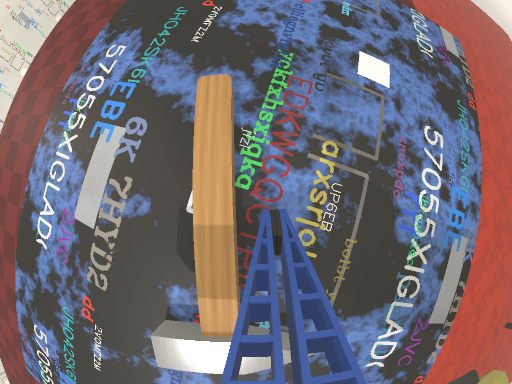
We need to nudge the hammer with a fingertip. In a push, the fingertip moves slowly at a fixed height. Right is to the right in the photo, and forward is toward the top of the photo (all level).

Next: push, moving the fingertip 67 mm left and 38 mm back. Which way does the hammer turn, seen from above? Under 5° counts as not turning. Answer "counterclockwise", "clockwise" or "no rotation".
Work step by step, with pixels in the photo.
The push goes from [273, 220] to [159, 280].
In the photo, it goes mostly left.
The center of mass is at [217, 336].
The push's line passes above the center of mass.
Pushing left, above the center of mass, turns it counterclockwise.
Answer: counterclockwise
